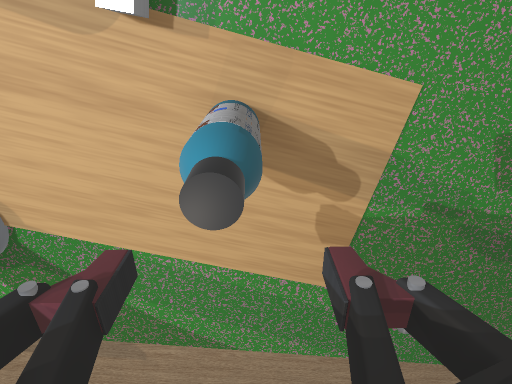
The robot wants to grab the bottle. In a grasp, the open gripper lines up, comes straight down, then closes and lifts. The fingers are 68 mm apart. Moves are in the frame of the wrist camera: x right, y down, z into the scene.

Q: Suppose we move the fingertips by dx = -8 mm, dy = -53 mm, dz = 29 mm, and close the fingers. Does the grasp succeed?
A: No.
